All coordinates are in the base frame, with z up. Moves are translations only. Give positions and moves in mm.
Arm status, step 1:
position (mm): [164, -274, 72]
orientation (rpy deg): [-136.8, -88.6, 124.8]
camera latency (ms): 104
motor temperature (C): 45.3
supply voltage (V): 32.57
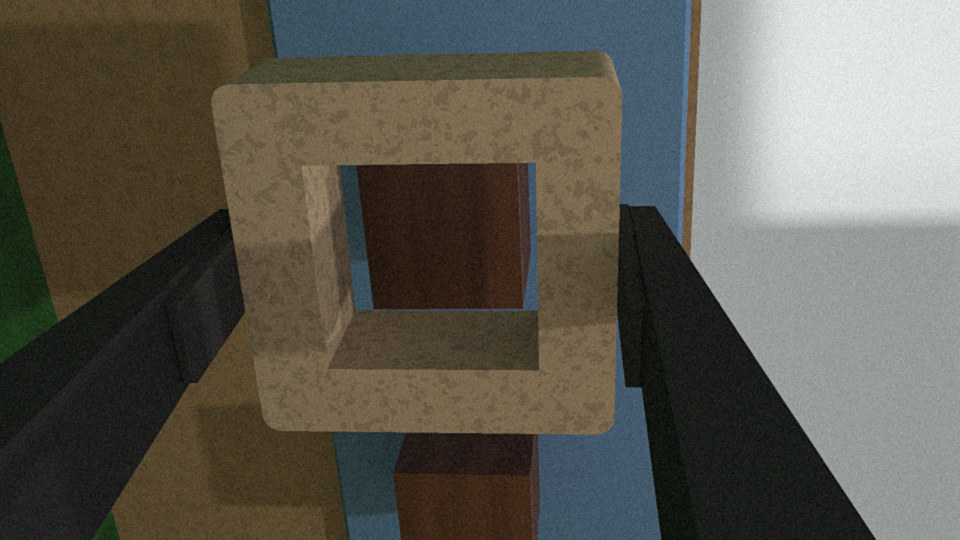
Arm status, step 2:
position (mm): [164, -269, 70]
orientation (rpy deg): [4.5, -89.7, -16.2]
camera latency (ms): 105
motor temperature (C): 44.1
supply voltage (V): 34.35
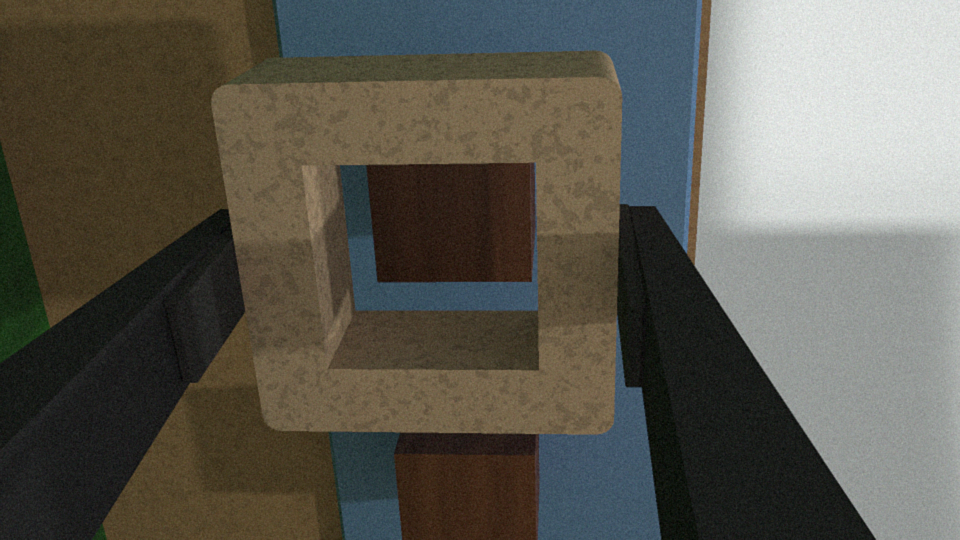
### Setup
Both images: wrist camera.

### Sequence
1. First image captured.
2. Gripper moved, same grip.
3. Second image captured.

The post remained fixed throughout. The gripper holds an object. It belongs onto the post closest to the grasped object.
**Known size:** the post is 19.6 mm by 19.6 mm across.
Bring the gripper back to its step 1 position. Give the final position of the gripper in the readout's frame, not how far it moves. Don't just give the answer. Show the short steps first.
Now at [164, -269, 70]
Move by [0, -5, 2]
x: 164 + 0 = 164
y: -269 - 5 = -274
z: 70 + 2 = 72
Answer: [164, -274, 72]
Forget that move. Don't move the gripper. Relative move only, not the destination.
[0, 0, 0]
